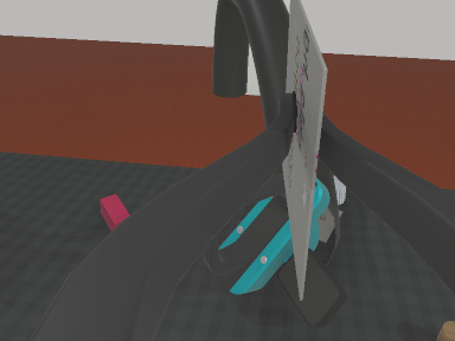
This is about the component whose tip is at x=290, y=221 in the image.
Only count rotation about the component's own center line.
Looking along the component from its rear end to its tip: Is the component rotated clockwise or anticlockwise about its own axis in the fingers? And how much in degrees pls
Anticlockwise, 7°
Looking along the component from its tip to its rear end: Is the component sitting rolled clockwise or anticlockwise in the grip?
Clockwise
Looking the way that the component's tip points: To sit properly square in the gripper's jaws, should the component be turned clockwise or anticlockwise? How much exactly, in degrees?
Clockwise, 7°
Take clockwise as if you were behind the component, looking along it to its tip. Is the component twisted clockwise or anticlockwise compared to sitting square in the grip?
Anticlockwise
